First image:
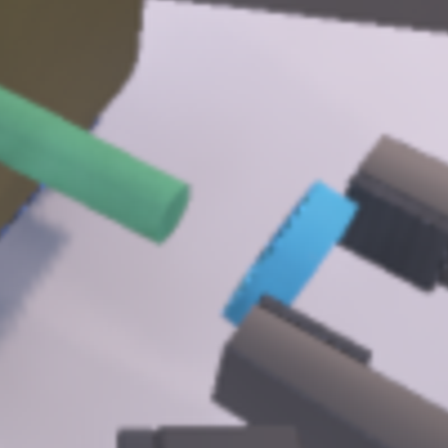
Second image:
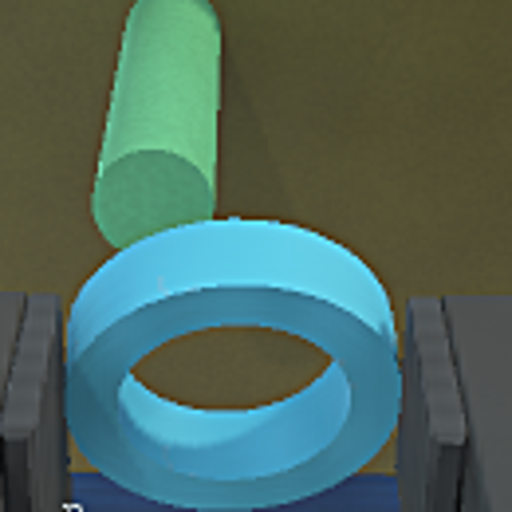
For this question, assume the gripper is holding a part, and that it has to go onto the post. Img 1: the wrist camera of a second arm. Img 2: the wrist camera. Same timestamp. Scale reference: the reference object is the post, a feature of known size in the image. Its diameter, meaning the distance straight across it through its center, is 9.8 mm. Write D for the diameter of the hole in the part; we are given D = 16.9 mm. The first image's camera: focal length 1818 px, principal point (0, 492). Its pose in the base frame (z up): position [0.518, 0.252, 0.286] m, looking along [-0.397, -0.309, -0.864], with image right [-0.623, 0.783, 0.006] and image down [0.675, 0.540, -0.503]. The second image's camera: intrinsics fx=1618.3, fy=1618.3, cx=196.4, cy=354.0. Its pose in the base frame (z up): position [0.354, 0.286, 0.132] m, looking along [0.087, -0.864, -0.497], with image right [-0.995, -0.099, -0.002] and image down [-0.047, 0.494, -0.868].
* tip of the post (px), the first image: (173, 215)
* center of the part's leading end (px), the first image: (268, 247)
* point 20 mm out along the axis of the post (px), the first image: (293, 277)
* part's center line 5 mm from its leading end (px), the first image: (295, 267)
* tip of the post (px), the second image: (153, 205)
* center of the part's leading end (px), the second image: (229, 338)
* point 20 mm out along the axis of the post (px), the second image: (139, 325)
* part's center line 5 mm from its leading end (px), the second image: (232, 387)
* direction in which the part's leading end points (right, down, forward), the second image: [-0.03, -0.73, 0.69]
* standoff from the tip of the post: 13.0 mm
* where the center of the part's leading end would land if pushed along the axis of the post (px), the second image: (230, 260)
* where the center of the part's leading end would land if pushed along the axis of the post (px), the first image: (192, 208)
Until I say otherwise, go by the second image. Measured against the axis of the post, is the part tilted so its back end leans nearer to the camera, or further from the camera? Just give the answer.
further
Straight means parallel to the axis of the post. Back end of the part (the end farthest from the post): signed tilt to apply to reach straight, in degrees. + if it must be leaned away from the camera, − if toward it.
-17°
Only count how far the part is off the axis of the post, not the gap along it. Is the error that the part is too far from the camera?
Yes
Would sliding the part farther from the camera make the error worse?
Yes
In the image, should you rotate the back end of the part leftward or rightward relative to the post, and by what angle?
Leftward, 4°
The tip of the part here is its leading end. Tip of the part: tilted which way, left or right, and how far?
4° to the left
